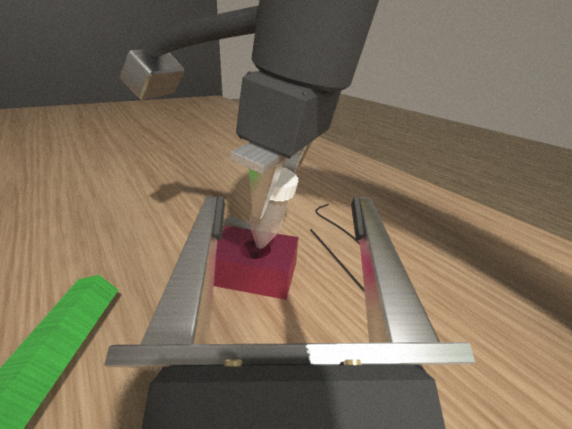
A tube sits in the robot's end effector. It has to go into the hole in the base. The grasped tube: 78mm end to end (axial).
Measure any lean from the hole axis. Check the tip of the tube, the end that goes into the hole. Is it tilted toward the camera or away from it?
Away from it
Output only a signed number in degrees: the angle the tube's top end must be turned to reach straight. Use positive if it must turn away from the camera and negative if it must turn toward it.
5.6
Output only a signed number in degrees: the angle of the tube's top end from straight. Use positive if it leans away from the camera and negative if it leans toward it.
-5.6
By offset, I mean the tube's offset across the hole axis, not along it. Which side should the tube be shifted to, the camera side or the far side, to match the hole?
The far side, 3.4 mm.
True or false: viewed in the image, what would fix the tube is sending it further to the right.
False
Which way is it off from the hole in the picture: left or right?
Right
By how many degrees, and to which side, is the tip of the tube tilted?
9.3° to the left
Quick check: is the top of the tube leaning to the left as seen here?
No.
